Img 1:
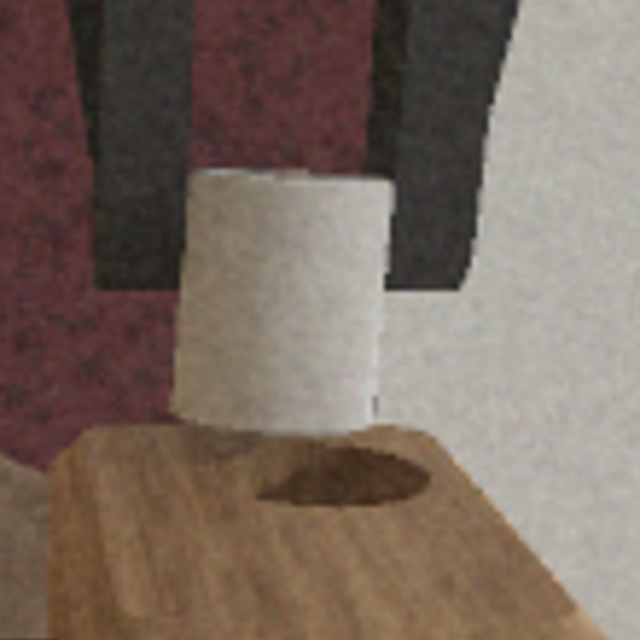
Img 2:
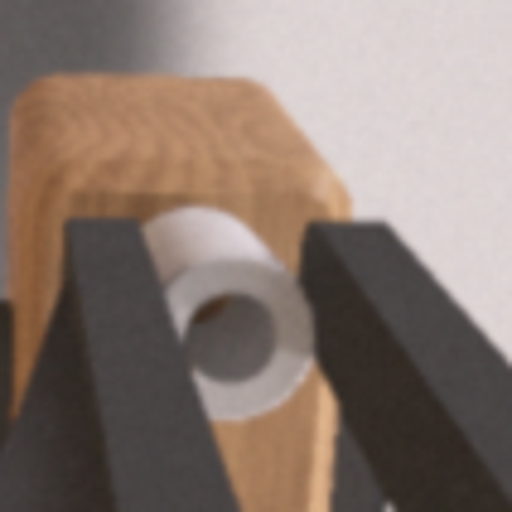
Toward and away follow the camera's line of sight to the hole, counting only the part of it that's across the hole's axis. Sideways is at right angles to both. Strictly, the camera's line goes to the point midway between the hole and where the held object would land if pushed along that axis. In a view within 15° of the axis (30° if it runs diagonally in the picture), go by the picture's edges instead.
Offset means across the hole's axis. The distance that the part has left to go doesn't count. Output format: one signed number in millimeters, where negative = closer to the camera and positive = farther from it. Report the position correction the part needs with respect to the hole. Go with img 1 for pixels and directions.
-3.5
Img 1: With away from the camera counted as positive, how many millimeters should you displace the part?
-3.5 mm
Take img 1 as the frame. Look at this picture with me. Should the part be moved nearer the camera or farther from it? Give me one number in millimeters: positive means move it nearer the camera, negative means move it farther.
+3.5 mm
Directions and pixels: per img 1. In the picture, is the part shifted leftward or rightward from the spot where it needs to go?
It's shifted leftward.
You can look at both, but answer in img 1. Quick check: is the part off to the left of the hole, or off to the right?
It's off to the left.
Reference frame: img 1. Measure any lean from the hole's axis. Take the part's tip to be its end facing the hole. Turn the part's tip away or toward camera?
away
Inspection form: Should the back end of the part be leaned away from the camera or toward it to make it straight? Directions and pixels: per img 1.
The back end should be leaned 6.3° toward the camera.
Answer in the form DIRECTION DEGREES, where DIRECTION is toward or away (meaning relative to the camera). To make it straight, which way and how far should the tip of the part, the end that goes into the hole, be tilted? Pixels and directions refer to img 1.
away 6.3
